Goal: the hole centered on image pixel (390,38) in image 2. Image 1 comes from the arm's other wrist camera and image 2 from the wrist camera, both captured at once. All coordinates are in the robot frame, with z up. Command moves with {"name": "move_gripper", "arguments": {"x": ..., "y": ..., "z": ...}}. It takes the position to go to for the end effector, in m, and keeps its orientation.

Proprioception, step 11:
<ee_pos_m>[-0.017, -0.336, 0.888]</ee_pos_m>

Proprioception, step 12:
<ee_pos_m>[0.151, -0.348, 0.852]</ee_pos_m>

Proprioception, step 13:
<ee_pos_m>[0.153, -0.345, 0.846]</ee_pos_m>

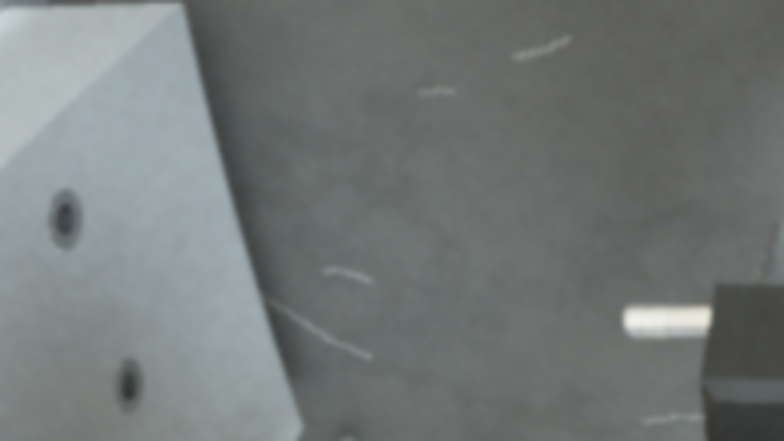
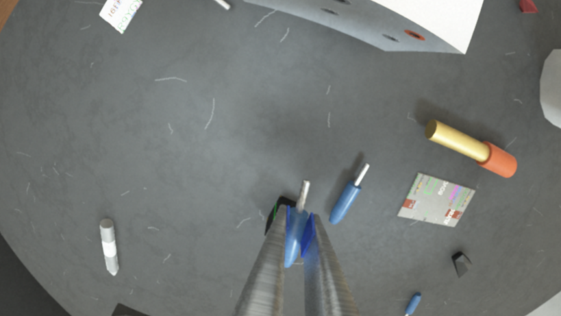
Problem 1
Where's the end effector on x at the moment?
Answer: 0.153

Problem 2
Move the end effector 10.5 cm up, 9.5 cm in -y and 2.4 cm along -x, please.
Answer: {"name": "move_gripper", "arguments": {"x": 0.129, "y": -0.440, "z": 0.951}}

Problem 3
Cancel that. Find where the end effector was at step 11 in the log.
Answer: [-0.017, -0.336, 0.888]
